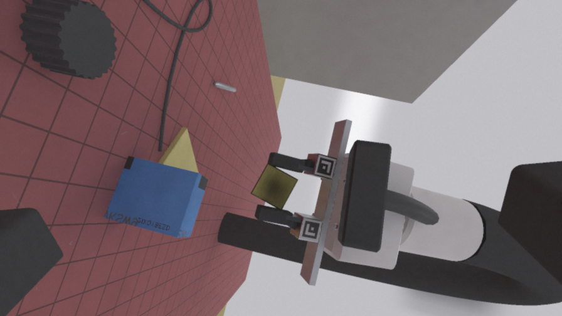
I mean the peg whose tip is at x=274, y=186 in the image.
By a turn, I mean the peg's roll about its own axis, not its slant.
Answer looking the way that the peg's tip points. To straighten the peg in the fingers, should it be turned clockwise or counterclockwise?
clockwise

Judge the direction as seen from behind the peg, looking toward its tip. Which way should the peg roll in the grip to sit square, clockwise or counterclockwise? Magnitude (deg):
clockwise, 15°
